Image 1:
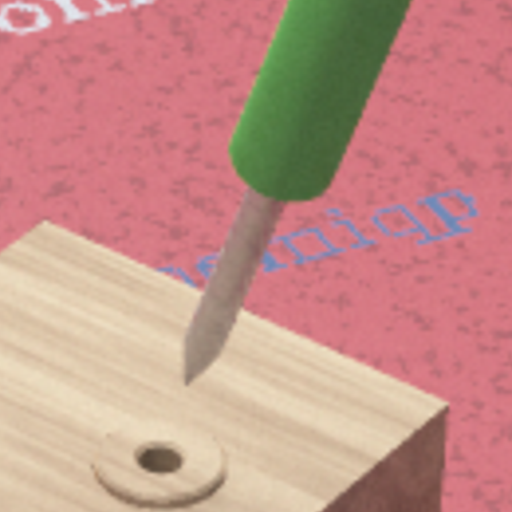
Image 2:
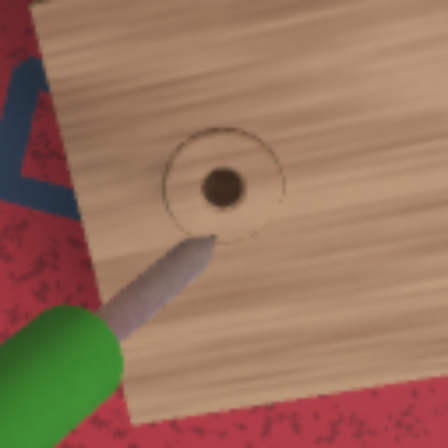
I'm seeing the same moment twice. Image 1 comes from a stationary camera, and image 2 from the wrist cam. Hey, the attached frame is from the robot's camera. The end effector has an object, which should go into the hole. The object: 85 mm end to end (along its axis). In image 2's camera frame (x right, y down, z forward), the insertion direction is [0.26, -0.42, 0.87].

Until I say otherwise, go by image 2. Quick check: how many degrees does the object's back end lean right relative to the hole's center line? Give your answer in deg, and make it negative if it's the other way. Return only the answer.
-18

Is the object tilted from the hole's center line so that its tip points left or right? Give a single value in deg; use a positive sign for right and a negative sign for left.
+18

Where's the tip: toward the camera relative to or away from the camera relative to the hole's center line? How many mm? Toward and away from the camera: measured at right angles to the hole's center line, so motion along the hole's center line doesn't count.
Away, 3 mm

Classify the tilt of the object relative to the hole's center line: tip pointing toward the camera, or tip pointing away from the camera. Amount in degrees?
Toward, 6°

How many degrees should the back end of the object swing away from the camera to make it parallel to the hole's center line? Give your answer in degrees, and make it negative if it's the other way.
-6
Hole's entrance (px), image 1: (160, 456)
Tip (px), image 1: (186, 383)
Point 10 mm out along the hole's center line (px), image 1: (163, 370)
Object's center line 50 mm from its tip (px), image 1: (340, 23)
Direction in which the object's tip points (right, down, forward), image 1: [-0.26, 0.66, 0.70]
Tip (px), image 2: (214, 237)
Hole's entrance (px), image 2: (221, 189)
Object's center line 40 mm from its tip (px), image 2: (31, 390)
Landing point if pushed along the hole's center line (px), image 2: (219, 214)
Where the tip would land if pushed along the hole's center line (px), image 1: (184, 446)
